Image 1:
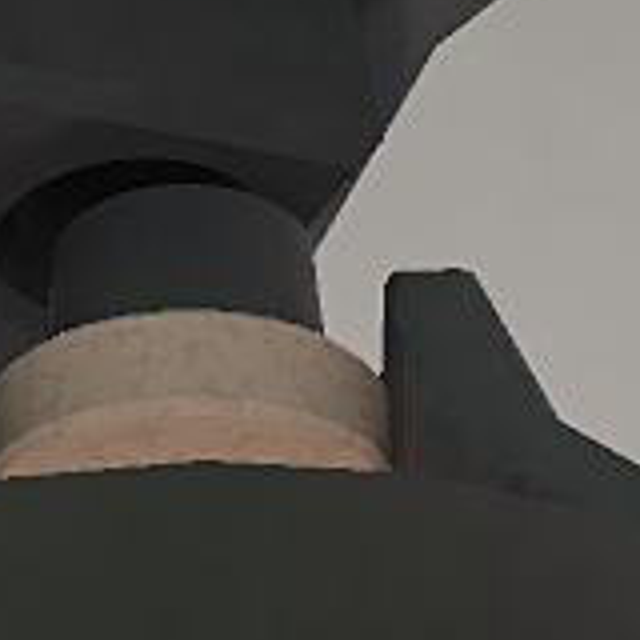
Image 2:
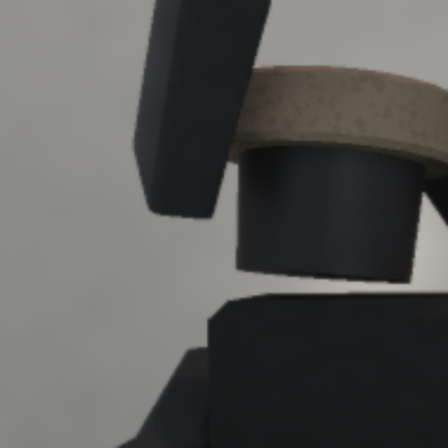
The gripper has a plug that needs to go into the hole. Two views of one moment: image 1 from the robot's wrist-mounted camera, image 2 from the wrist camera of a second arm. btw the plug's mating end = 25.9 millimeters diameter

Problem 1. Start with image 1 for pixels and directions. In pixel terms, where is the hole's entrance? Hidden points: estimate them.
(129, 242)

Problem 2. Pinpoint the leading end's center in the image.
(183, 260)

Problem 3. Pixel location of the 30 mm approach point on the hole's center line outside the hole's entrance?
(163, 527)

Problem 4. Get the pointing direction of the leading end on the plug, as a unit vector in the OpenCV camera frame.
[0.00, -0.85, 0.53]

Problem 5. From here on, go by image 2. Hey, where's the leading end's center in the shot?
(323, 276)

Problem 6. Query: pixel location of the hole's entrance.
(354, 296)

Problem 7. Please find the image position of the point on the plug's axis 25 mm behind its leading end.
(337, 101)

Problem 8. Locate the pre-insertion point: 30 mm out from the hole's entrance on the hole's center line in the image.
(351, 87)

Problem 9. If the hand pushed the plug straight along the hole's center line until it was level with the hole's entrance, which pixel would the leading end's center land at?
(323, 296)

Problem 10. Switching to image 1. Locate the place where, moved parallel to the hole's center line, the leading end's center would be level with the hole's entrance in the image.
(180, 235)

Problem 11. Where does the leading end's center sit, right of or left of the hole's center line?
right

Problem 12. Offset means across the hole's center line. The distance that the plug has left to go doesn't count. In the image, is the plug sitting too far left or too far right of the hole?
Right

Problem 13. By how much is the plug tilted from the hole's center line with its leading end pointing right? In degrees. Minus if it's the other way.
6

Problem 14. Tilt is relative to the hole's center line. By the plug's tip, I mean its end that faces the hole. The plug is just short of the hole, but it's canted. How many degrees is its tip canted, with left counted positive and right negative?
-6°
